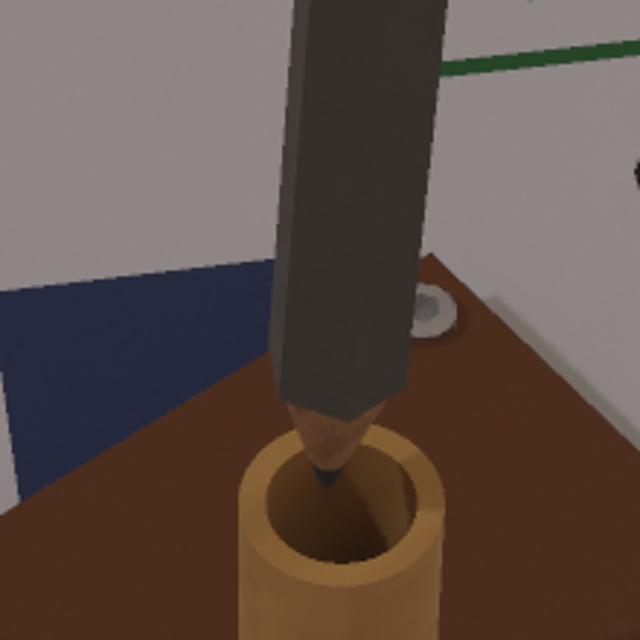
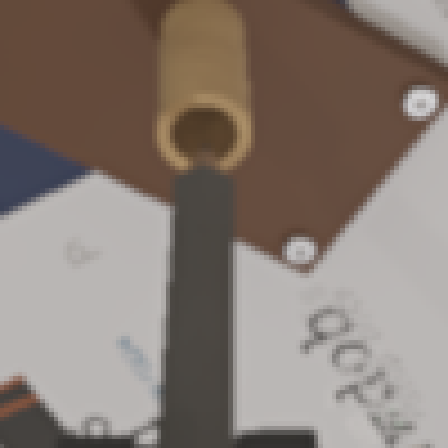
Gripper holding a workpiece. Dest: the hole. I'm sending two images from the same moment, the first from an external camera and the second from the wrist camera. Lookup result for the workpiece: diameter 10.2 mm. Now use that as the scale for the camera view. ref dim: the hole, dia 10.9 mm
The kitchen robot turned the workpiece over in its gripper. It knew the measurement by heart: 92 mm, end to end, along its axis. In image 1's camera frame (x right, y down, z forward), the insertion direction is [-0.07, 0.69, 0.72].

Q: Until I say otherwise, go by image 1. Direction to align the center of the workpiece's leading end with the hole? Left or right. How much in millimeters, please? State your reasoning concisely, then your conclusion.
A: Leading end at x=326, y=481, hole at x=341, y=502
Gap along the axis ≈ 1.9 mm
Pushed straight in, it lands at x=325, y=498
Its miss has a component of 15.9 px left
Scale that way ≈ 14.05 px/mm
Offset = 15.9 / 14.05 = 1.1 mm
Answer: 1.1 mm right

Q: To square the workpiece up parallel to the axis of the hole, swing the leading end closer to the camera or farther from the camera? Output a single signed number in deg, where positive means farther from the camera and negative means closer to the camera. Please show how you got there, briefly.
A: If it were straight, the workpiece would be seen about 37° from end-on
It's seen about 38° from end-on
Its rear end leans 38 - 37 = 1° farther from the camera, so its leading end points closer to the camera
Answer: 1

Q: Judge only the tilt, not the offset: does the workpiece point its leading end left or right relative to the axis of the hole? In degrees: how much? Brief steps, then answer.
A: Leading end at x=326, y=481
30 mm back along its center line: x=351, y=201
If it were straight, that would be at x=333, y=206
The difference has a component of 18.7 px right
At about 15.11 px/mm, that's 18.7 / 15.11 = 1.2 mm
Its rear end leans asin(1.2 / 30) = 2° that way, so its leading end points left
Answer: 2 deg left
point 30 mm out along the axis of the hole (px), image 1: x=349, y=229
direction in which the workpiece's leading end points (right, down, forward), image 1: [-0.11, 0.70, 0.70]
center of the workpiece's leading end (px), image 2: x=204, y=147
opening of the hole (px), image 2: x=204, y=134
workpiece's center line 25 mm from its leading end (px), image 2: x=202, y=239
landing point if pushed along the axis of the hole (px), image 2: x=204, y=141
